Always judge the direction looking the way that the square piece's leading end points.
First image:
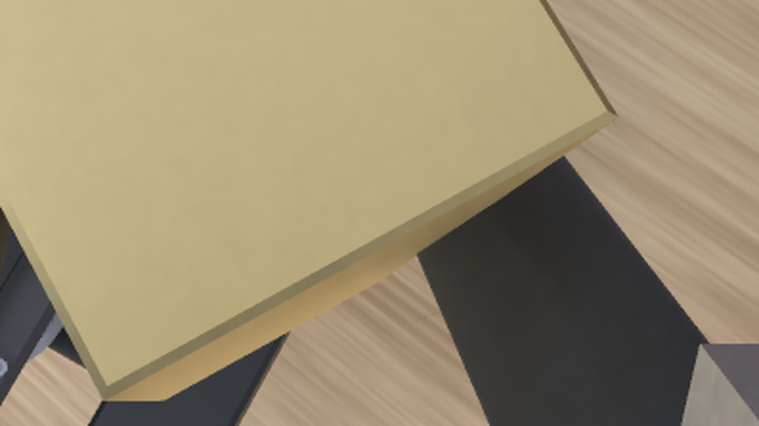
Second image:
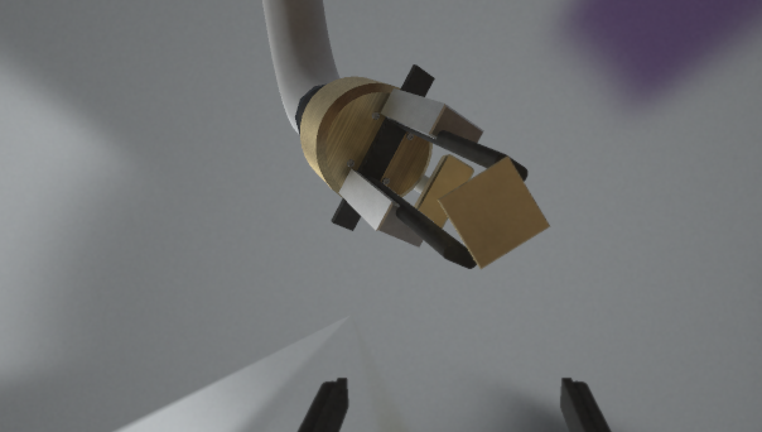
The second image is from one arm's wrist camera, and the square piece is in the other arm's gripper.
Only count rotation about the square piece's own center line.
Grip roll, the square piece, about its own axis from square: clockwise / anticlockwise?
Anticlockwise
